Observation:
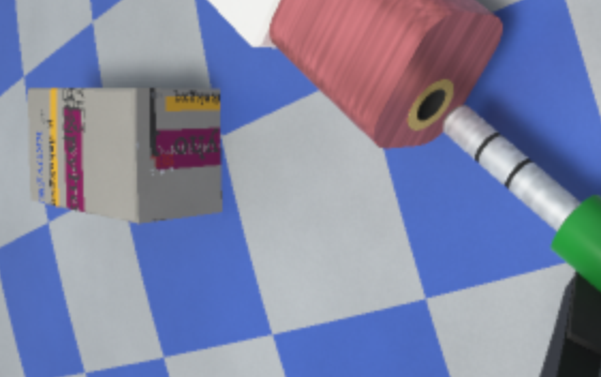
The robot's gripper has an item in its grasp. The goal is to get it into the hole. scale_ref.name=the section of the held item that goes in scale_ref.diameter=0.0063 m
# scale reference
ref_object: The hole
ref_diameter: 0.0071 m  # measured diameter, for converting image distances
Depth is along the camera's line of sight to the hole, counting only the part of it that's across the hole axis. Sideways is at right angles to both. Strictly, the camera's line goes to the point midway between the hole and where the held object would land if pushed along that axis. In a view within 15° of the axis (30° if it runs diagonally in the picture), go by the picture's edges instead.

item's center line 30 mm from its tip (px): [575, 222]
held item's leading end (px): [452, 116]
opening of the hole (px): [431, 104]
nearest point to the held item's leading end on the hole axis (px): [445, 117]
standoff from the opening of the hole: 3.9 mm
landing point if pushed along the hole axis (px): [438, 103]
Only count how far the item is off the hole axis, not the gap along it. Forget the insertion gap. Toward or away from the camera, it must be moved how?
Toward the camera
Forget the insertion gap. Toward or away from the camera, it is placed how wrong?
Too far away from the camera
